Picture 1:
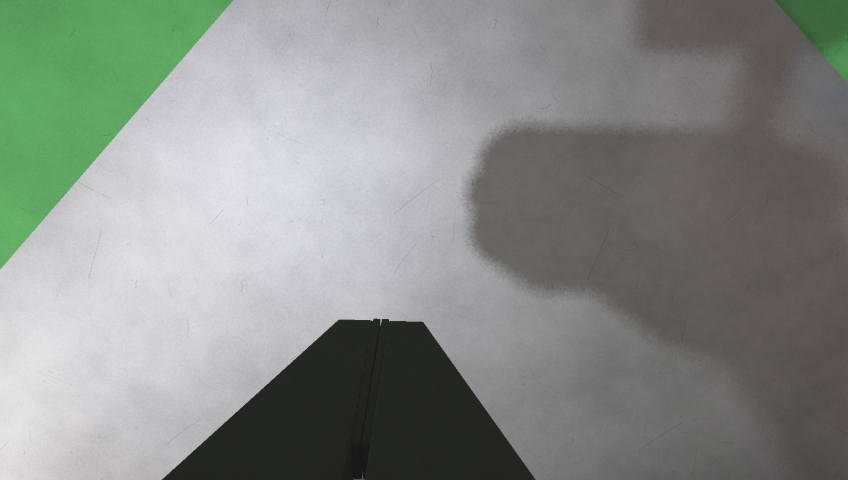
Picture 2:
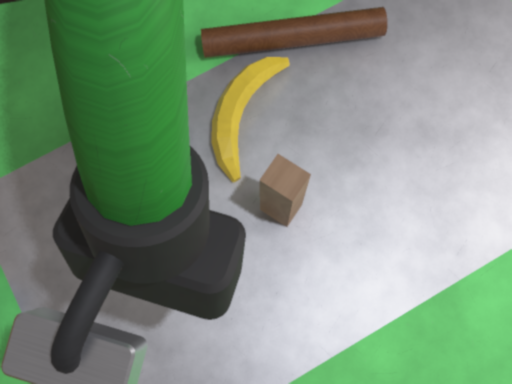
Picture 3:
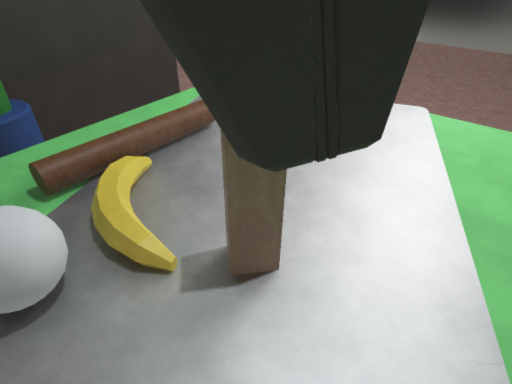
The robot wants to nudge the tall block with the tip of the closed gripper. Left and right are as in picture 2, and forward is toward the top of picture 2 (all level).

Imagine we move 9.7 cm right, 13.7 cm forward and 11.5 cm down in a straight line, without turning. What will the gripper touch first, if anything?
The tall block
